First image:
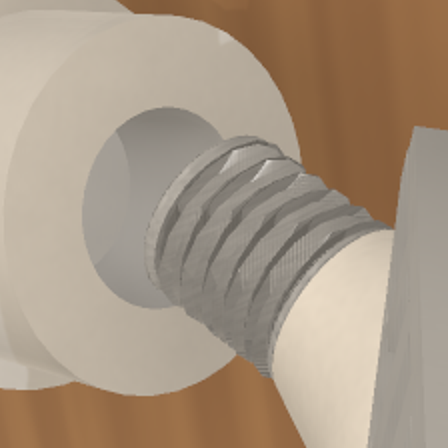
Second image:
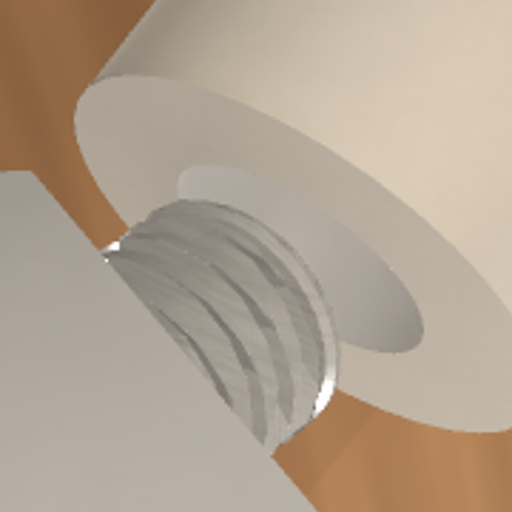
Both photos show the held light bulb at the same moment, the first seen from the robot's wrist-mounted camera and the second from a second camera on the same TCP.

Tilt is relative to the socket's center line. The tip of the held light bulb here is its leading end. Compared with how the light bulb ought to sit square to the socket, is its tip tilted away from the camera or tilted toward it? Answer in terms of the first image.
Toward it
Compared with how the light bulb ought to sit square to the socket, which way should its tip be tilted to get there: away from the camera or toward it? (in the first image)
Away from the camera
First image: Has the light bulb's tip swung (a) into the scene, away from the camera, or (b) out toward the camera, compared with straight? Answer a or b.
b
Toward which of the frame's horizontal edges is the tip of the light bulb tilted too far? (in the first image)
Toward the top edge
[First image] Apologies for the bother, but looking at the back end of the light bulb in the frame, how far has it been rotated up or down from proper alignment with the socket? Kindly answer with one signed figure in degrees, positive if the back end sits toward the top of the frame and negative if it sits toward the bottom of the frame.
-23°
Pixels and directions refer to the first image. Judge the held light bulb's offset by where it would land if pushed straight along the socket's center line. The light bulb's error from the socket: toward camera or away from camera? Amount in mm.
Away from camera, 0.7 mm.
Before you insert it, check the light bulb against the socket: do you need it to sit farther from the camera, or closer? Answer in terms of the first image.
Closer
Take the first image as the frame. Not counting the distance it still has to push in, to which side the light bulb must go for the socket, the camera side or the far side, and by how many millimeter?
To the camera side, 0.7 mm.
